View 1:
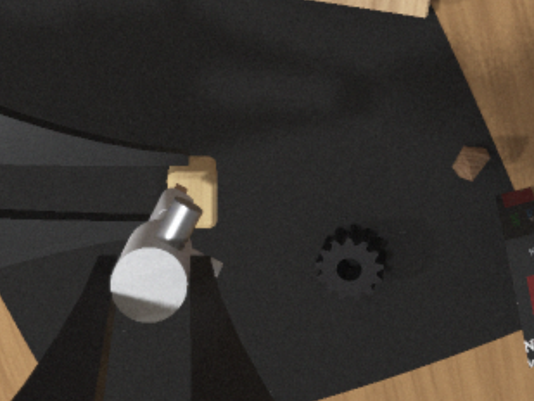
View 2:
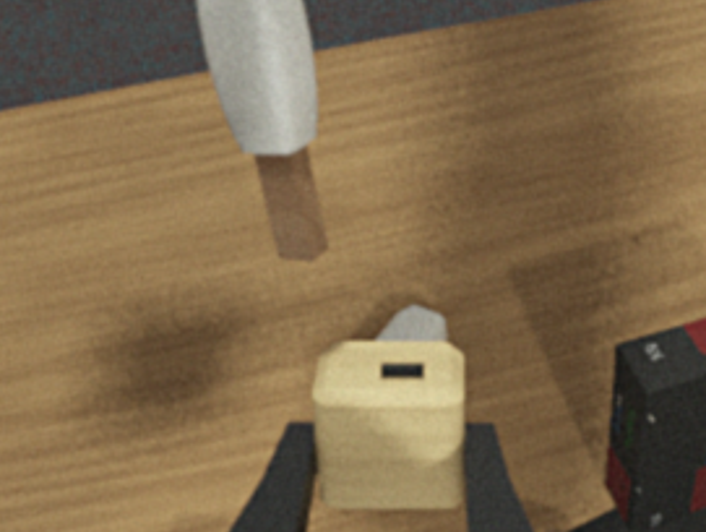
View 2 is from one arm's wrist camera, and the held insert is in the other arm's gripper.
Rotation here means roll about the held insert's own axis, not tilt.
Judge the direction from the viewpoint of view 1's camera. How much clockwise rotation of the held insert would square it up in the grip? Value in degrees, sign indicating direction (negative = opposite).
-27

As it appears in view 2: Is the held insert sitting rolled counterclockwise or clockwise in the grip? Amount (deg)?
27° clockwise
